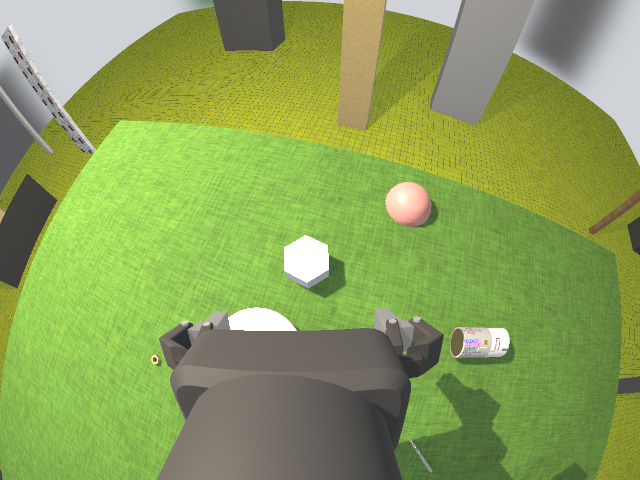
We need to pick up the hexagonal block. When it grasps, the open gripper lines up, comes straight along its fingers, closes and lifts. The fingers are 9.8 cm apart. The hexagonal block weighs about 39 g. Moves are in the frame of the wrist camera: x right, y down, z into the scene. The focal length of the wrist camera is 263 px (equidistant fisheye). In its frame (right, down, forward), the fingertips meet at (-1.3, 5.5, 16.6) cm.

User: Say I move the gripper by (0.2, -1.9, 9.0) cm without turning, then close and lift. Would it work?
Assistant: No.

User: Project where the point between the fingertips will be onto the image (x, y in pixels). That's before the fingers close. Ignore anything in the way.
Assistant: (308, 276)

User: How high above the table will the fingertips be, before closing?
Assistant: 2.7 cm
